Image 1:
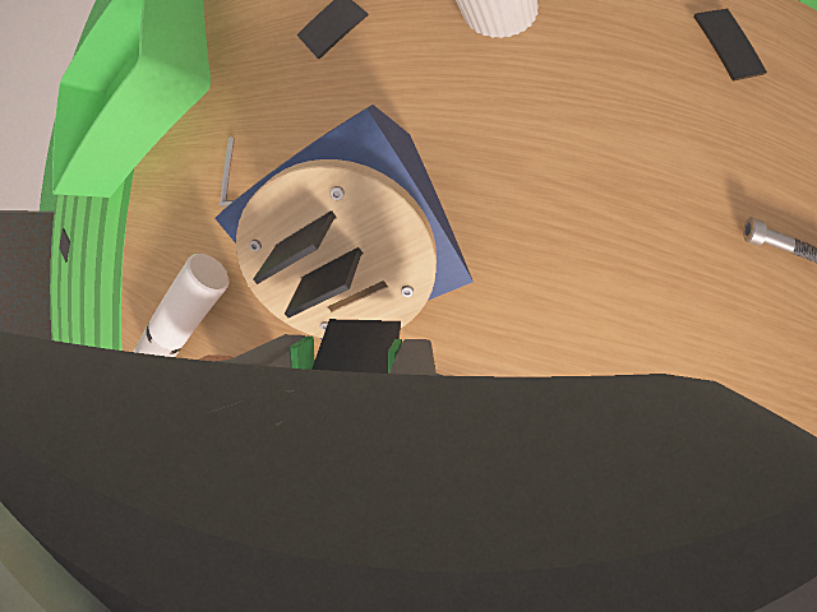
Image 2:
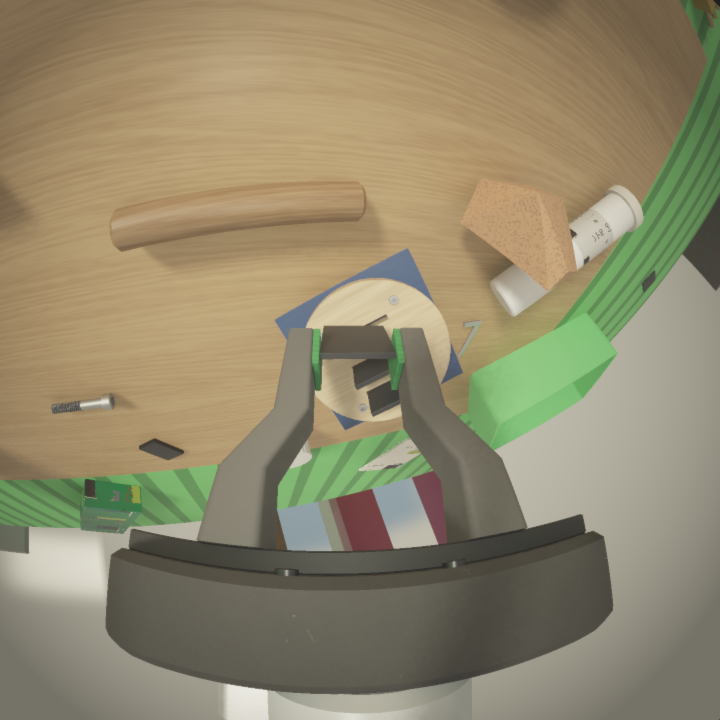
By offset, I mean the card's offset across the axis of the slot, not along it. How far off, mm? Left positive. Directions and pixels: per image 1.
-5.2 mm
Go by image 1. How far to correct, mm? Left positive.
5.2 mm
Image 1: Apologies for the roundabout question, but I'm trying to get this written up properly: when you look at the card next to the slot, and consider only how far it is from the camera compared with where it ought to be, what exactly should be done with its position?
Move it closer to the camera
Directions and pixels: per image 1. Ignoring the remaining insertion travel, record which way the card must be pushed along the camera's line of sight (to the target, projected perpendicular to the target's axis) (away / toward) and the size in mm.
Toward, 1.9 mm
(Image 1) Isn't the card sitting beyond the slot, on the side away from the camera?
Yes
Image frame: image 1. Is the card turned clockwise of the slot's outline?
Yes.
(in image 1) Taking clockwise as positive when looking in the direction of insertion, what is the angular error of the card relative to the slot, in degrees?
28.4°
